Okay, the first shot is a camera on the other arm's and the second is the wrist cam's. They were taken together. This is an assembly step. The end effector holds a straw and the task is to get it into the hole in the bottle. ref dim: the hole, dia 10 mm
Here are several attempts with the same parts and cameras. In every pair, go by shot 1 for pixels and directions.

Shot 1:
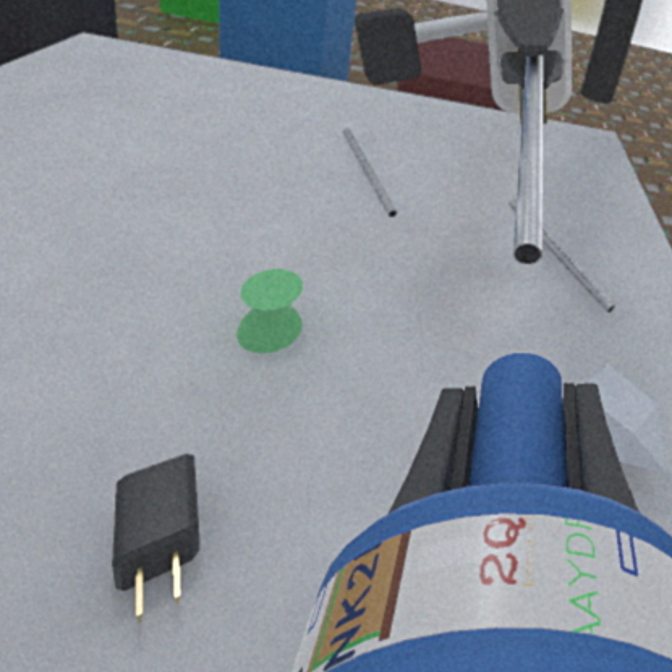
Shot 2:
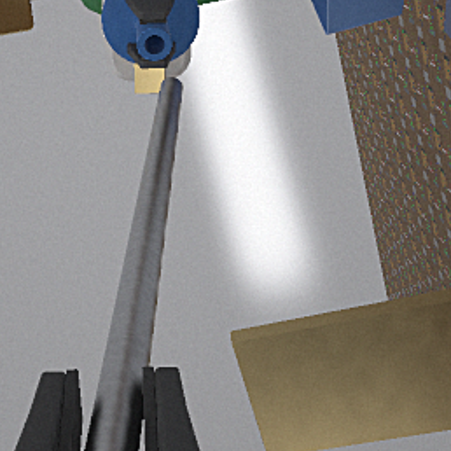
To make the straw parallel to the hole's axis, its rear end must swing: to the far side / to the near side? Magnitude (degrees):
far side, 9°
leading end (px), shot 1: (527,254)

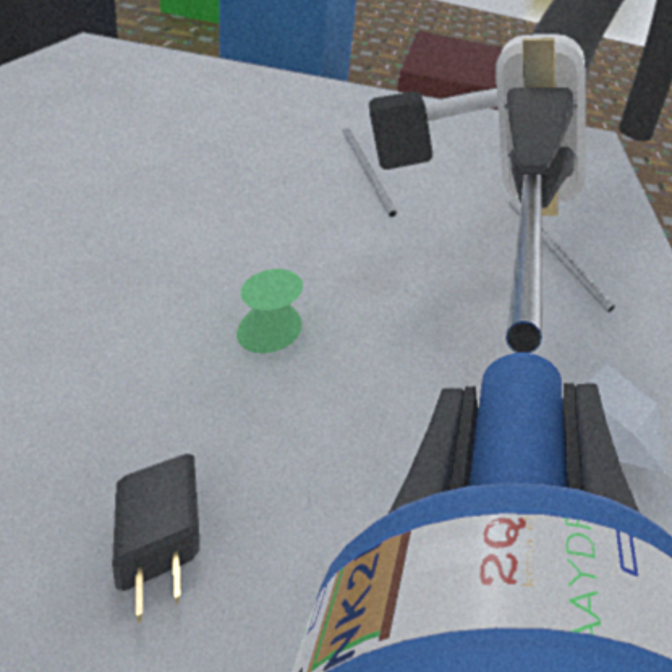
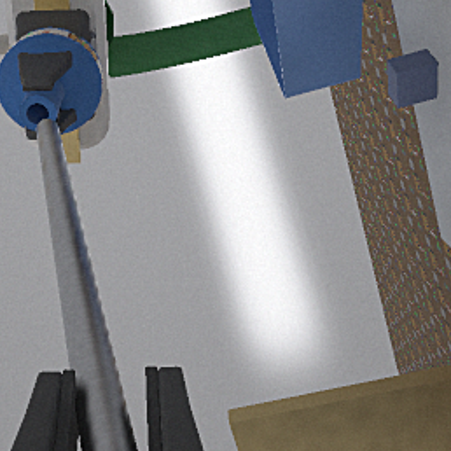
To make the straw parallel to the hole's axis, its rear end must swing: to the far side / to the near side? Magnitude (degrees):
near side, 12°
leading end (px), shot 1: (523,337)

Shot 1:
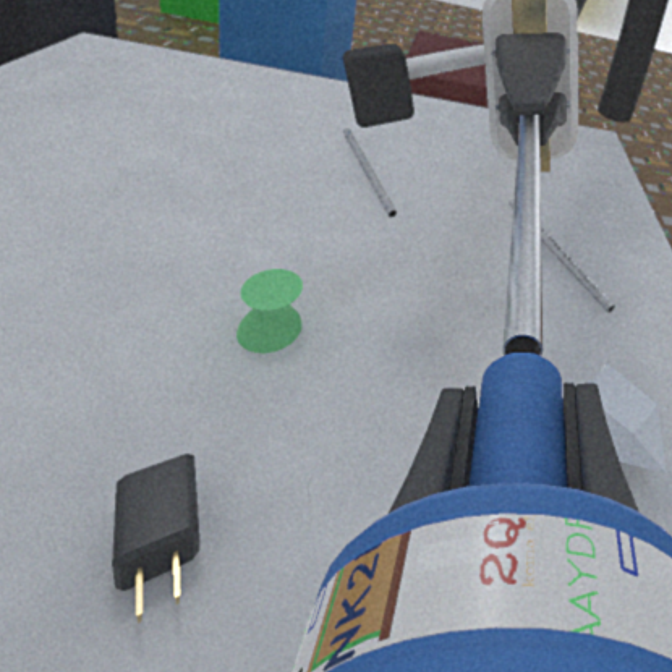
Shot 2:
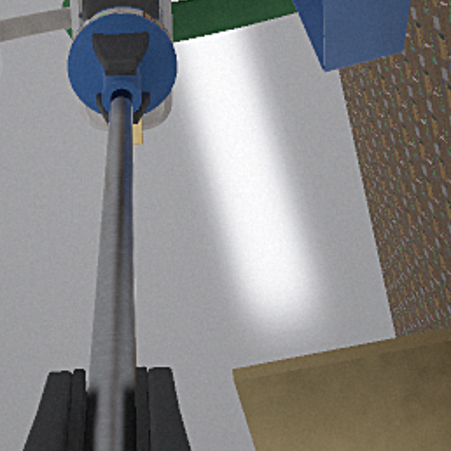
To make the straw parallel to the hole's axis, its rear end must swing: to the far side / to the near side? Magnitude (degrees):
0°
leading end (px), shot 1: (522,350)

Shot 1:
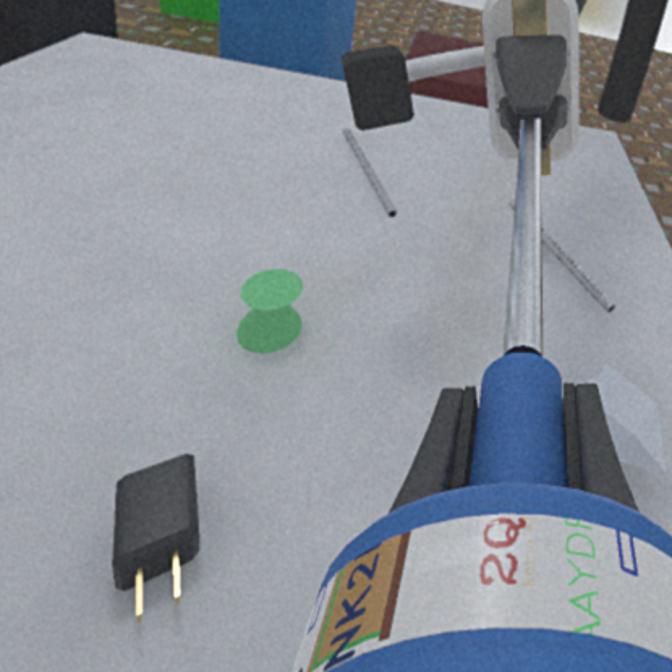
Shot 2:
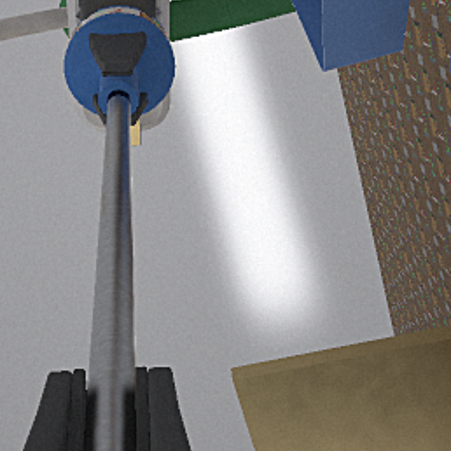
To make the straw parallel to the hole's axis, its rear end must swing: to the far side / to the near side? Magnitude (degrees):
0°
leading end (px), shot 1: (522,361)
